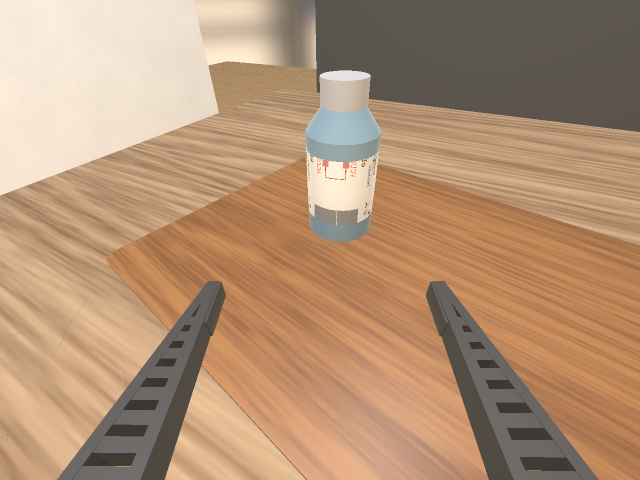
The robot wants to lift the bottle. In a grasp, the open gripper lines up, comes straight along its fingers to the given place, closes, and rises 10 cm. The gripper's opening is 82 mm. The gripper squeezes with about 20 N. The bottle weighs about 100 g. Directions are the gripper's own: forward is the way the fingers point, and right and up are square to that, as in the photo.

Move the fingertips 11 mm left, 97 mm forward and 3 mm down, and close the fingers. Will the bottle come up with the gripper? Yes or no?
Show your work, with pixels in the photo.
Open fingertips: (246, 180) and (369, 179)
Their height above the table: 40 mm
Way in: a finger hits the bottle at (371, 179).
Answer: No

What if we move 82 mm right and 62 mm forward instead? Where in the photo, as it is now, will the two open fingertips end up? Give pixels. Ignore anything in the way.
(398, 203) and (545, 203)

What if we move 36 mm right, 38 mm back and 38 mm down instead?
(313, 427) and (528, 429)

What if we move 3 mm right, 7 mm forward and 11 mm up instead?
(230, 257) and (437, 257)

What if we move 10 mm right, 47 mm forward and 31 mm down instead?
(273, 262) and (412, 262)

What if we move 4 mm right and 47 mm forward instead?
(256, 220) and (411, 219)

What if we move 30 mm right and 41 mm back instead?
(289, 395) and (572, 397)

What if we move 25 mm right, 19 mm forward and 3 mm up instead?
(290, 252) and (475, 252)

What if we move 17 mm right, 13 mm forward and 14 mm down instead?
(275, 286) and (450, 286)
